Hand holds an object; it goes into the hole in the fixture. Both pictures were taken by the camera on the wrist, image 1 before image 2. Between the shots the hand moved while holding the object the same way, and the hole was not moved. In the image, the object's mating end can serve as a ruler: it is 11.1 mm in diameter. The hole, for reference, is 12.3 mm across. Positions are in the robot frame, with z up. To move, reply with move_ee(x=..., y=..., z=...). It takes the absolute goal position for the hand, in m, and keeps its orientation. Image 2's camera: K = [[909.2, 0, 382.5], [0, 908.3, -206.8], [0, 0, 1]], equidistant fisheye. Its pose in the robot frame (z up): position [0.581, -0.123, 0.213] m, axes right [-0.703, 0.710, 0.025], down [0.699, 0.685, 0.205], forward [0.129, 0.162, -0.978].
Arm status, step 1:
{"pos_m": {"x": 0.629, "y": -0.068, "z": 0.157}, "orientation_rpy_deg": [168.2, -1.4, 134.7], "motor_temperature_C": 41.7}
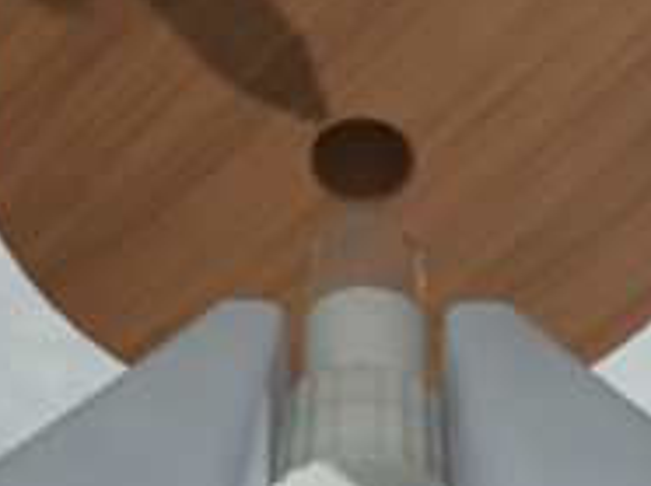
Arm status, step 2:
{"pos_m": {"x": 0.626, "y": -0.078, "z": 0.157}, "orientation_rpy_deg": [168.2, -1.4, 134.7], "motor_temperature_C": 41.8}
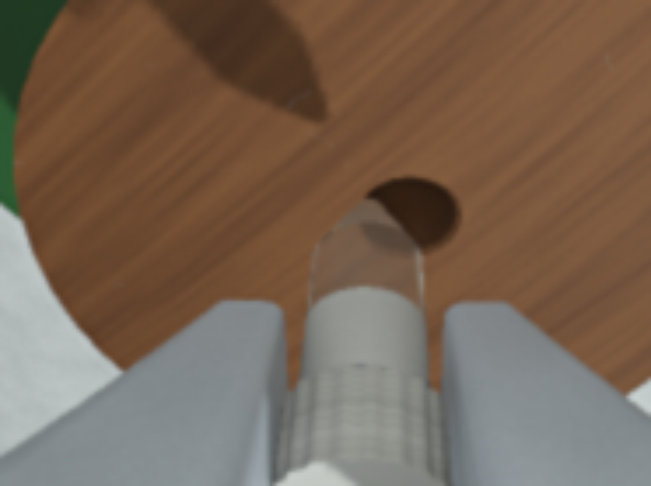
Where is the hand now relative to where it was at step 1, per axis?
{"x": -0.003, "y": -0.010, "z": 0.000}
